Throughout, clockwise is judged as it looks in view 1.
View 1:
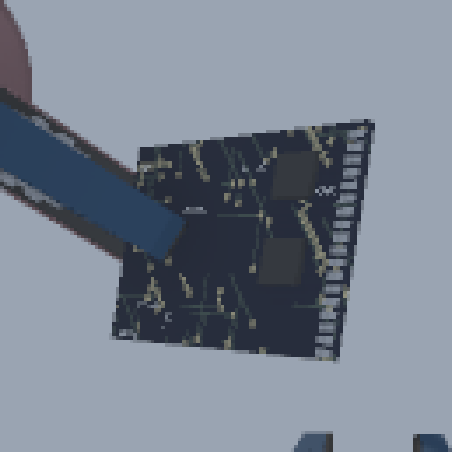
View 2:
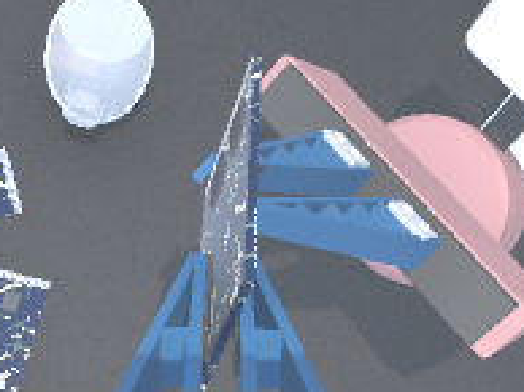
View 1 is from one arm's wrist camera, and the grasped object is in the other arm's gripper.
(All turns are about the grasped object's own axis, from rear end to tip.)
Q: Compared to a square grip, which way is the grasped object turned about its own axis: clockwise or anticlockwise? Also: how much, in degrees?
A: anticlockwise, 15°
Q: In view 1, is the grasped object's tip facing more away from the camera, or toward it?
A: toward
